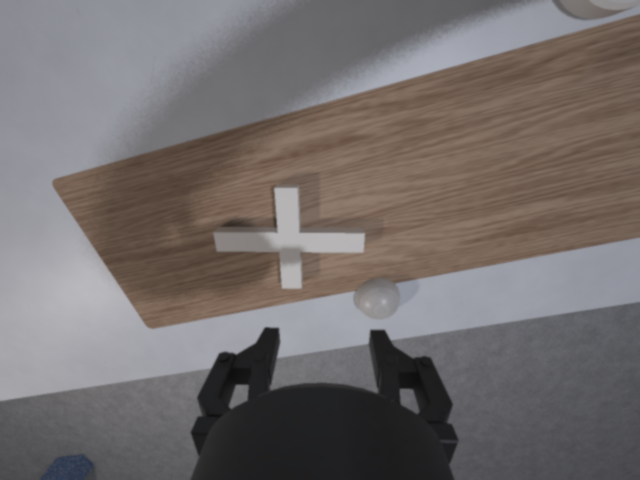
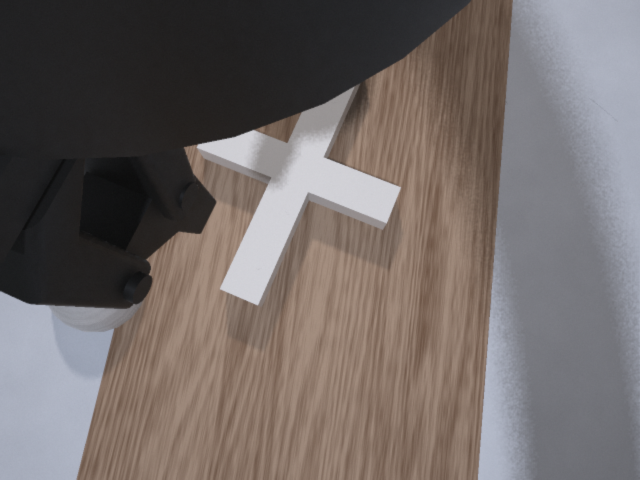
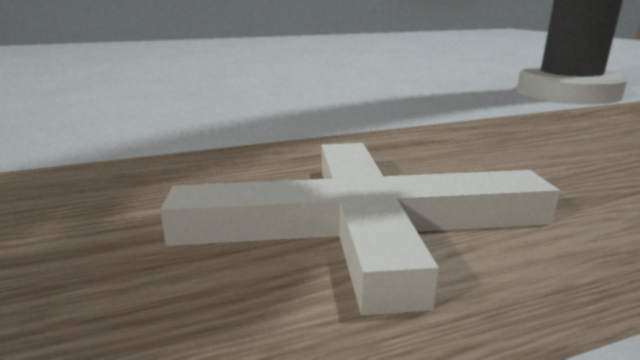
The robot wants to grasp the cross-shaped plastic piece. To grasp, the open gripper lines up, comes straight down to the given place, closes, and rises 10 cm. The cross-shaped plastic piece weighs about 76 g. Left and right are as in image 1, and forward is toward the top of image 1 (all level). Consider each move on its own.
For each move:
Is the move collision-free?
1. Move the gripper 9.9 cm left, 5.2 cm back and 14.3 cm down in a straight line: Yes
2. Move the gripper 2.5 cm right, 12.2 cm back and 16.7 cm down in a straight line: No
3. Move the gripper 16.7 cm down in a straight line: No
